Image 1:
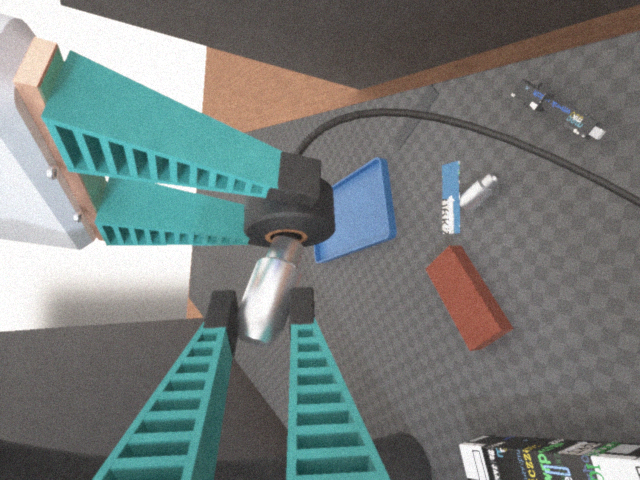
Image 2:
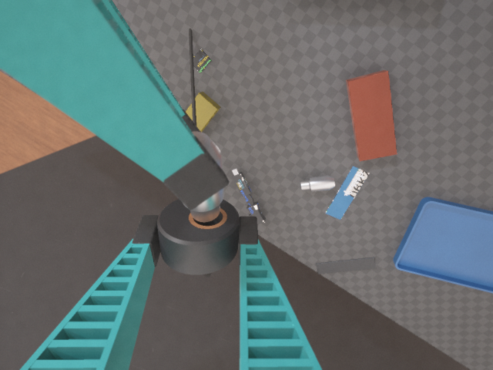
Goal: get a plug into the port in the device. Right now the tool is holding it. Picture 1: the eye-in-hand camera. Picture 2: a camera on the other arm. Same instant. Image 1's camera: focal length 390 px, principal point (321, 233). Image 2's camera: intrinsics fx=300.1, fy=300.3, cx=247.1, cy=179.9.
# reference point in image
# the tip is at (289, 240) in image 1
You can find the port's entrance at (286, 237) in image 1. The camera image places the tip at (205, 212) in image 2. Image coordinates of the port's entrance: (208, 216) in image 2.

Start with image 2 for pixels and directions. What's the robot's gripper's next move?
Swing the plug's rear end 5° to the right and 19° further from the camera, pivoting on its tip. Shift the plug 0.9 mm to the right and 1.3 mm nearer to the camera. Then guide it straight in.
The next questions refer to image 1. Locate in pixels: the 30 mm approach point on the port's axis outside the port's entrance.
(287, 307)
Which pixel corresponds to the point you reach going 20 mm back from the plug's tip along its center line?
(274, 283)
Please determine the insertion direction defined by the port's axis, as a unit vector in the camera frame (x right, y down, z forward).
[-0.04, -0.93, 0.37]
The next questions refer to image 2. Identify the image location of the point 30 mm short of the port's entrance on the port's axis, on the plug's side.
(207, 159)
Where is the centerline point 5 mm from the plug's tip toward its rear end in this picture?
(204, 205)
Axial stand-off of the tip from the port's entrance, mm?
1.8 mm
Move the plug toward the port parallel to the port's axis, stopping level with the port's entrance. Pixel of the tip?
(206, 215)
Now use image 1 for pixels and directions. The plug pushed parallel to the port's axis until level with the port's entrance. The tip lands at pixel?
(289, 236)
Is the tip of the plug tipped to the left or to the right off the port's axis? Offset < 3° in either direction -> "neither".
Right
